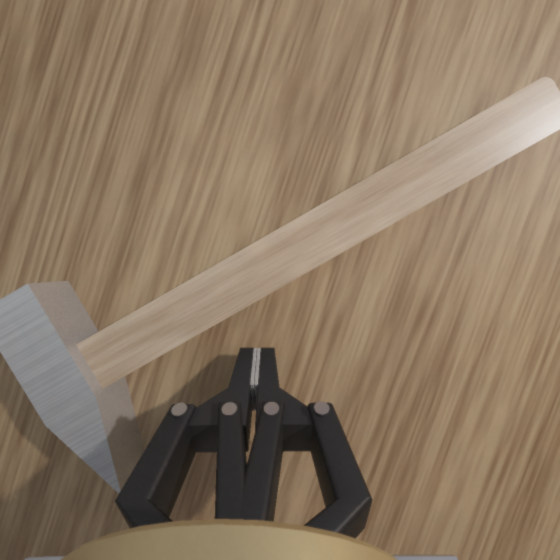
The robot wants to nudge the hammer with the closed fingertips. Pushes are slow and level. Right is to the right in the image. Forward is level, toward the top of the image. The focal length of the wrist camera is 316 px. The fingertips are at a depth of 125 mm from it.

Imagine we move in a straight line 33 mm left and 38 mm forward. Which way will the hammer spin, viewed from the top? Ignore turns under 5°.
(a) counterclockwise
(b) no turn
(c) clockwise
a

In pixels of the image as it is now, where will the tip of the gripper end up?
(174, 264)
